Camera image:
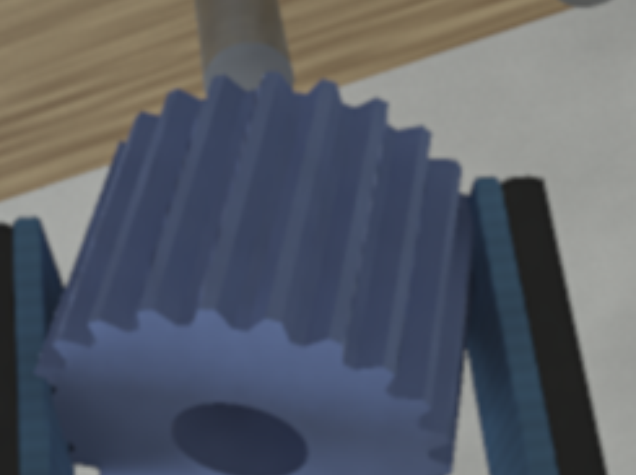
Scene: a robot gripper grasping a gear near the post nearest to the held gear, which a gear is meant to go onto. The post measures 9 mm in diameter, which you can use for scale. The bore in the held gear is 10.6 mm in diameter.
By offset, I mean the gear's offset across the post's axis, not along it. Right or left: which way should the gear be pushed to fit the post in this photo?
It should be pushed to the left.
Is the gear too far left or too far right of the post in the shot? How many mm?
Right, 2.0 mm
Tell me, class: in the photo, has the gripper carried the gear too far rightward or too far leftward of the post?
It has carried it too far rightward.
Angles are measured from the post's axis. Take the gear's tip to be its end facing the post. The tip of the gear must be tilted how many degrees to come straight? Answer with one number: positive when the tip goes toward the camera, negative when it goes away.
-8°
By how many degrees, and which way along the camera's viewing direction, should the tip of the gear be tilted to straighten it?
8° away from the camera
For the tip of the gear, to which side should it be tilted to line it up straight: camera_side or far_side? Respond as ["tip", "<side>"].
["tip", "far_side"]
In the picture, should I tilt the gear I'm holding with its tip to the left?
Yes
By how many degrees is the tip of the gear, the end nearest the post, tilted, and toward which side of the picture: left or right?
17° to the right
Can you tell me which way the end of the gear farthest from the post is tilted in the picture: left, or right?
Left
